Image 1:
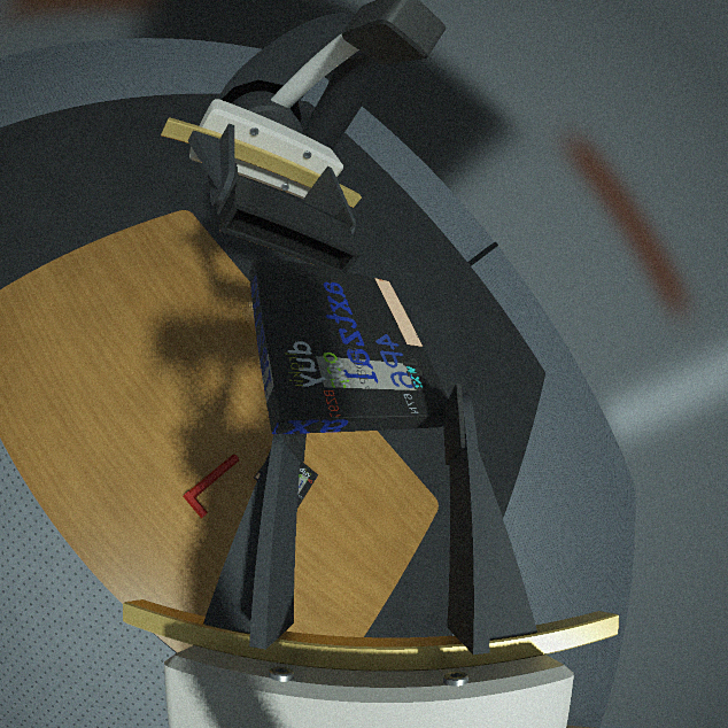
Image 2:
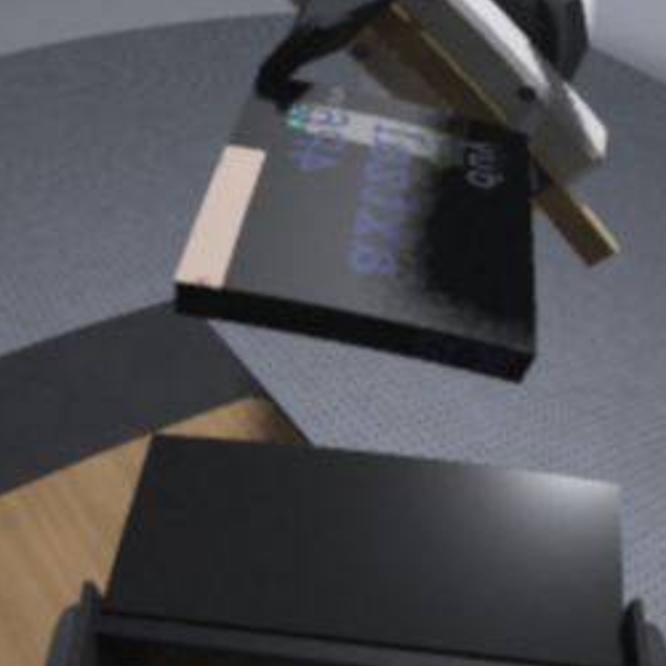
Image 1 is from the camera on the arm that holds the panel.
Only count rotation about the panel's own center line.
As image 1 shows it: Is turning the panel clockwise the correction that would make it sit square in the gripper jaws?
No

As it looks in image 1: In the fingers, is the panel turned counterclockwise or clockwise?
Clockwise

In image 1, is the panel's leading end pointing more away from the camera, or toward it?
Away
